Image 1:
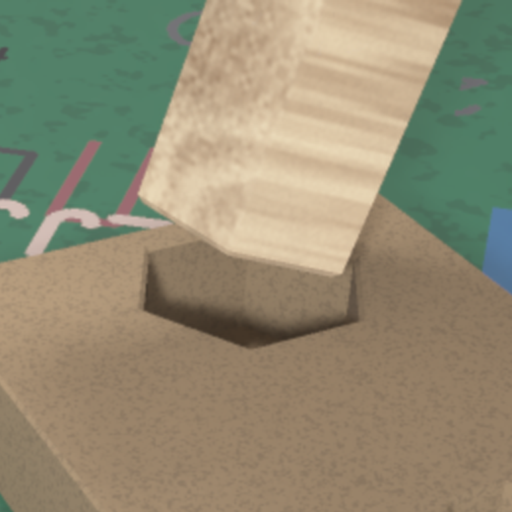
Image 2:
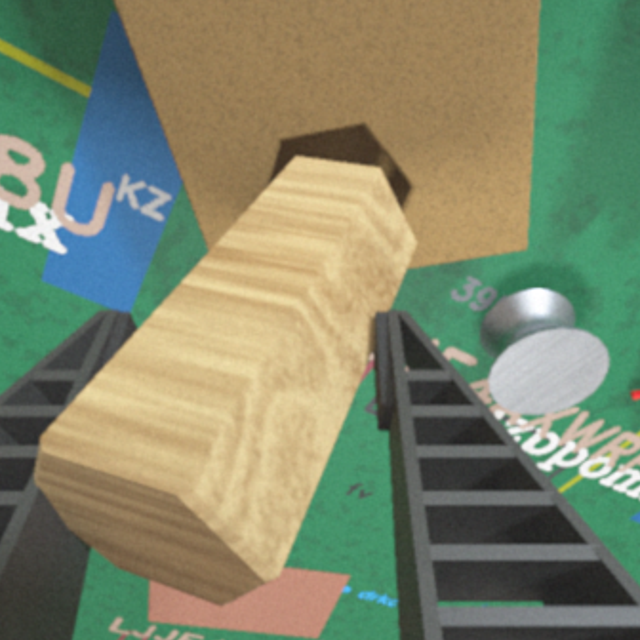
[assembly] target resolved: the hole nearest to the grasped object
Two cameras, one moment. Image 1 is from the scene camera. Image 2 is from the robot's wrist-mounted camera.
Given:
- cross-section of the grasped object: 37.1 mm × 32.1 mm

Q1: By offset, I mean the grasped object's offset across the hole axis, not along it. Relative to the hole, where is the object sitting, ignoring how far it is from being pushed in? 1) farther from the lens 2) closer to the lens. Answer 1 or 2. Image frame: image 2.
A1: 1

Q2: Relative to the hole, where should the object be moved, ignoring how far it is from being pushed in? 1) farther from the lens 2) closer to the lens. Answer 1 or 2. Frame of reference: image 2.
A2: 2

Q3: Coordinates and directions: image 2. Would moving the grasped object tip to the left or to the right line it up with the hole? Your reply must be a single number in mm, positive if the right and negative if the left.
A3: -1

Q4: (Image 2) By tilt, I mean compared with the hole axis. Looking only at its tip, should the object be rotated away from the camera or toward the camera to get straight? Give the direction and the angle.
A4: Away from the camera, 3.6°

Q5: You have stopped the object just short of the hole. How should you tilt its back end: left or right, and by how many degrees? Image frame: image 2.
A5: Right, 19.0°

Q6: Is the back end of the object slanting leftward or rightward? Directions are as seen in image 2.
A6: It slants leftward.

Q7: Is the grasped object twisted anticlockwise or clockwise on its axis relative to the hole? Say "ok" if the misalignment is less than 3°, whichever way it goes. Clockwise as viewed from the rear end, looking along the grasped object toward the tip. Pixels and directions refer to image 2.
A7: clockwise

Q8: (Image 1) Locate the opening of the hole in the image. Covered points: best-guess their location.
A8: [251, 281]

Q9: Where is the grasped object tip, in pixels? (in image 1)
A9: [245, 224]

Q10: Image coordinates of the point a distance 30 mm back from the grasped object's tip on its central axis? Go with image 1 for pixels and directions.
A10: [322, 30]

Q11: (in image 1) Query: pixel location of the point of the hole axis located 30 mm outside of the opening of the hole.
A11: [269, 96]

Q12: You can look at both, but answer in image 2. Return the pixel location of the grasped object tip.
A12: [339, 227]

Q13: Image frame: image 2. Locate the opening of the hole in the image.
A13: [334, 202]

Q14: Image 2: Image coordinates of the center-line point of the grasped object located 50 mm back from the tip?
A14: [244, 376]

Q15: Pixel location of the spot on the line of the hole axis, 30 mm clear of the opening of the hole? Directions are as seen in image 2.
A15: [335, 267]

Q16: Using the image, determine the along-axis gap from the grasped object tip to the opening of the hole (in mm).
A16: 9 mm

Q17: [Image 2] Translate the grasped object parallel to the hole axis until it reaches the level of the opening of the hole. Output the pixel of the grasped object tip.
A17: [338, 210]

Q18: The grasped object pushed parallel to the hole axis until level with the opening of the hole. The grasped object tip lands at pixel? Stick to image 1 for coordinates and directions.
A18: [240, 275]

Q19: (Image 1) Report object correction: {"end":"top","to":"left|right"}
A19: {"end":"top","to":"left"}

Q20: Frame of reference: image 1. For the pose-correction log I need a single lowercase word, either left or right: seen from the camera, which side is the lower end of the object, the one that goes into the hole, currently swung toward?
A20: left

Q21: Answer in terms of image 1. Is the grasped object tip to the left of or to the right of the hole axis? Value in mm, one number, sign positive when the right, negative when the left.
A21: -2

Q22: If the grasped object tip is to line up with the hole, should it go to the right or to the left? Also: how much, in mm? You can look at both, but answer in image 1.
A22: right, 2 mm
